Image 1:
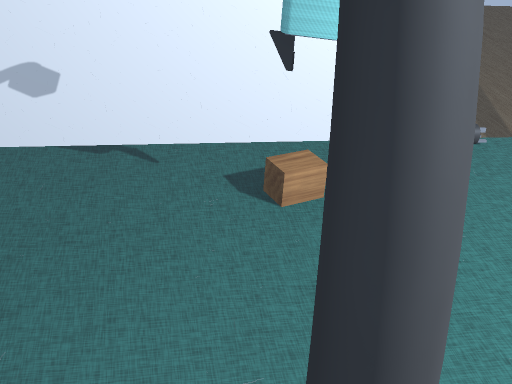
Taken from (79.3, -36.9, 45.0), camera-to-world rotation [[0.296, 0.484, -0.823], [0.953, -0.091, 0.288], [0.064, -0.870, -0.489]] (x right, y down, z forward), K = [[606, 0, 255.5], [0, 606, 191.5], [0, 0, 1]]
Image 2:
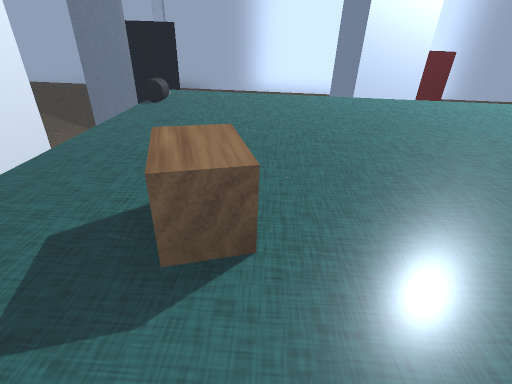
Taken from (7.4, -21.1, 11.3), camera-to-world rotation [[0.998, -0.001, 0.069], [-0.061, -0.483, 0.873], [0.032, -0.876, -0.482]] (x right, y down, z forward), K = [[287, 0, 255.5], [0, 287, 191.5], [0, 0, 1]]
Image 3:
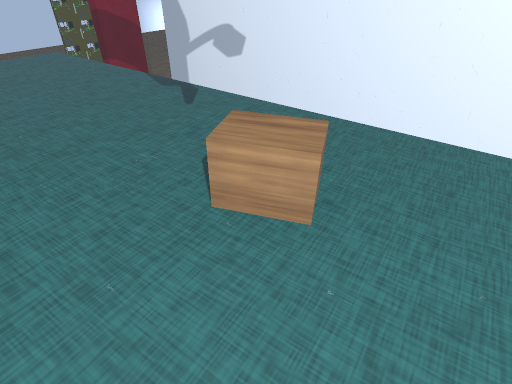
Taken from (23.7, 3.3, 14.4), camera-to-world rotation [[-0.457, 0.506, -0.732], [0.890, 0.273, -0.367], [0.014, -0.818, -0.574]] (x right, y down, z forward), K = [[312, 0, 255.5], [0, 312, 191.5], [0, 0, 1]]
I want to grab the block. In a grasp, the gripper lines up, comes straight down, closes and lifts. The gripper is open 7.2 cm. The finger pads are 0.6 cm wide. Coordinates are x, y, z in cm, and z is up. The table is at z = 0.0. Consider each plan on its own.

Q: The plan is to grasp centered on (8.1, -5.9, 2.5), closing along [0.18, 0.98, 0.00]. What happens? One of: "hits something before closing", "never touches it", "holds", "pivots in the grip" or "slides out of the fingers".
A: slides out of the fingers

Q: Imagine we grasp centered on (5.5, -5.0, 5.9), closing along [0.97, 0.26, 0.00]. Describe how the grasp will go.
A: The fingers miss it, and close on air.

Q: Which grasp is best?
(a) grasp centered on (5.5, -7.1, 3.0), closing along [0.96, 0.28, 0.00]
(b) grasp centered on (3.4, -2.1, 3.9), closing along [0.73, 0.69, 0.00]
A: (a)

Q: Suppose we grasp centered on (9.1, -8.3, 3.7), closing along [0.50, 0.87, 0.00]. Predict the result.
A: The fingers miss it, and close on air.

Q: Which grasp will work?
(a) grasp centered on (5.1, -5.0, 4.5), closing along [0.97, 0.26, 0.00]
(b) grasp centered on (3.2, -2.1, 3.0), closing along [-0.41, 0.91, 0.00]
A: (a)

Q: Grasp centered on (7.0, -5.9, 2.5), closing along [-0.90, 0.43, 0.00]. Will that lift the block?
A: No.

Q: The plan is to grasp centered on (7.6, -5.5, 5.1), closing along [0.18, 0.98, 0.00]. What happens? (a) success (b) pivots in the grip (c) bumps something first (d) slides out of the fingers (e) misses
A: d

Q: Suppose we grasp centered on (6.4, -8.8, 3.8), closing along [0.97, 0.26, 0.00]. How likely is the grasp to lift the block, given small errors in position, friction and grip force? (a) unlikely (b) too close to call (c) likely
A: a
